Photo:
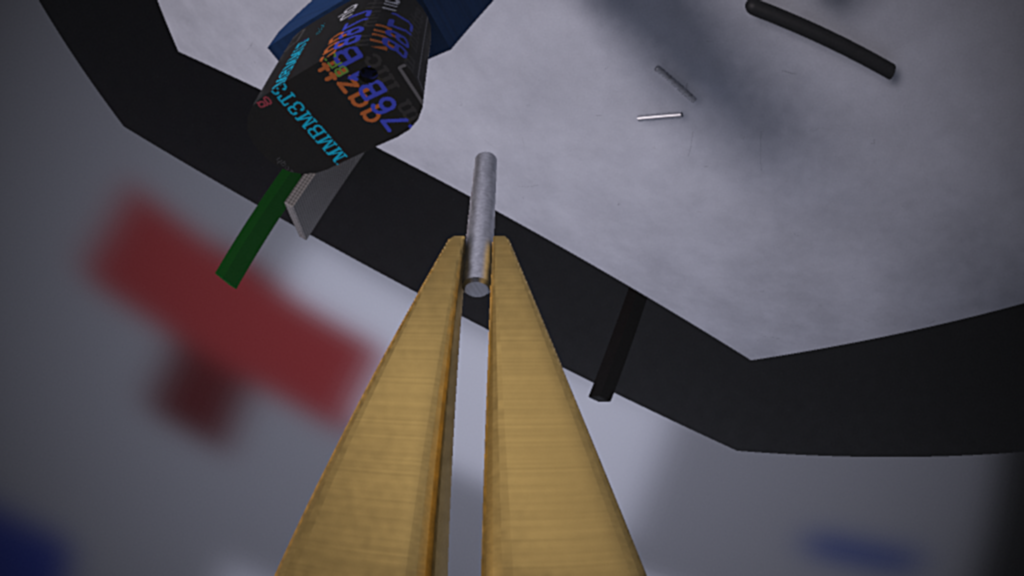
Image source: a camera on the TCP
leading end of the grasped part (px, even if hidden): [486, 159]
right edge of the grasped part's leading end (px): [494, 160]
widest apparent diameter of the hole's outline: 20 px
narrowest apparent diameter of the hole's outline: 17 px
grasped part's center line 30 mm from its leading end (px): [476, 286]
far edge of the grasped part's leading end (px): [484, 166]
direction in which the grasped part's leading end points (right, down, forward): [0.00, -0.77, 0.64]
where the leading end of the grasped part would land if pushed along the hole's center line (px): [481, 92]
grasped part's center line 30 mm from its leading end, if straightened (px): [496, 302]
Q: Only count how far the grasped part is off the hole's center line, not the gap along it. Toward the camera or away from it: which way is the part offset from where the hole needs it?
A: Away
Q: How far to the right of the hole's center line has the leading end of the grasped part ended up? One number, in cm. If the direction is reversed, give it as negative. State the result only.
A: 2.5
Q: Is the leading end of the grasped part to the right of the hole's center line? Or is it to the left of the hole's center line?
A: right
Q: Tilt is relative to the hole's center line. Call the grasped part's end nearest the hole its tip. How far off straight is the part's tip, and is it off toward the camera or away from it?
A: 6.2°, away from the camera
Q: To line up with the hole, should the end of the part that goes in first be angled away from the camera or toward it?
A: toward
